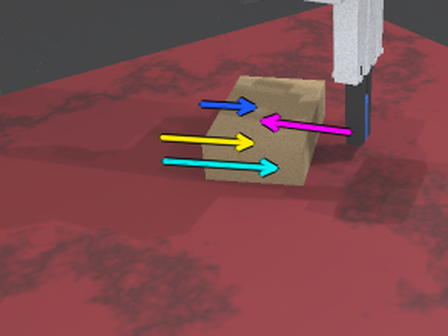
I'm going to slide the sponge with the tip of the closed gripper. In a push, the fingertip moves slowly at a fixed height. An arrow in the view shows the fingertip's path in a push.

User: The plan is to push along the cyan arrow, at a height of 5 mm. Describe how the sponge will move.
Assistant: It slides, and turns counterclockwise by about 40° (seen from above).
